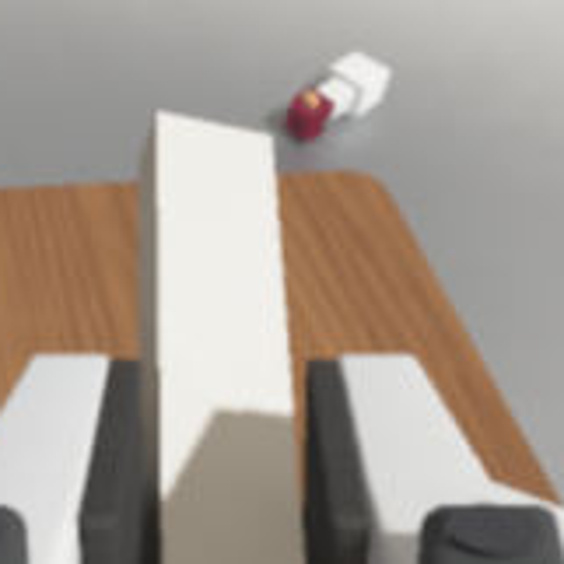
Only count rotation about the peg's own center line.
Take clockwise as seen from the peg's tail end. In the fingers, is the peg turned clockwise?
Yes

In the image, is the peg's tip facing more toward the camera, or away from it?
Away
